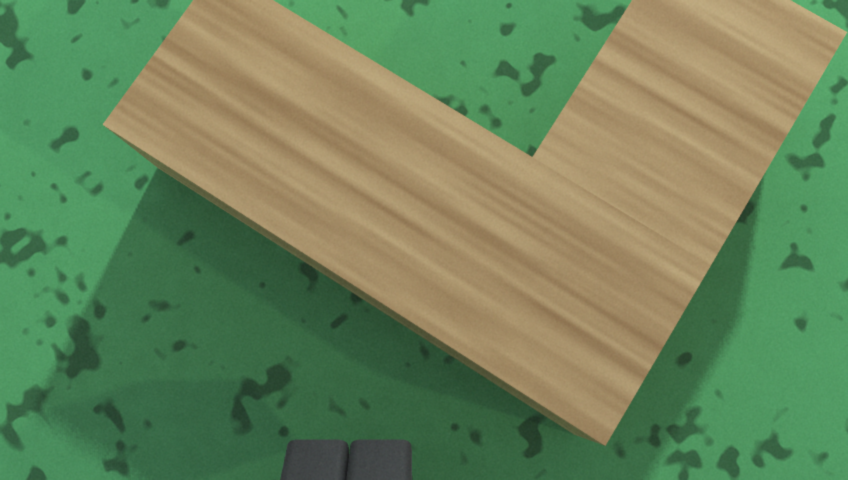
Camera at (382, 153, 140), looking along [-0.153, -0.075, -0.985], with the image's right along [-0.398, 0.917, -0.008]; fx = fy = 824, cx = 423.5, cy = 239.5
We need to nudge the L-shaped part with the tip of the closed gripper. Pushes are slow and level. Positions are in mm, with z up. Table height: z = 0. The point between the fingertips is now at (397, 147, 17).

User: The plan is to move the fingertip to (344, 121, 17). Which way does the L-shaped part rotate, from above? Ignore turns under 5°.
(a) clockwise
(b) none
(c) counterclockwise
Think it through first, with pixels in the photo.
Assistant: The push goes from (351, 464) to (339, 79).
In the photo, it goes mostly up.
The center of mass is at (491, 181). Projected to the push's height, it's at (493, 174).
The push's line passes left of the center of mass.
Pushing up, left of the center of mass, turns it clockwise.
Answer: a
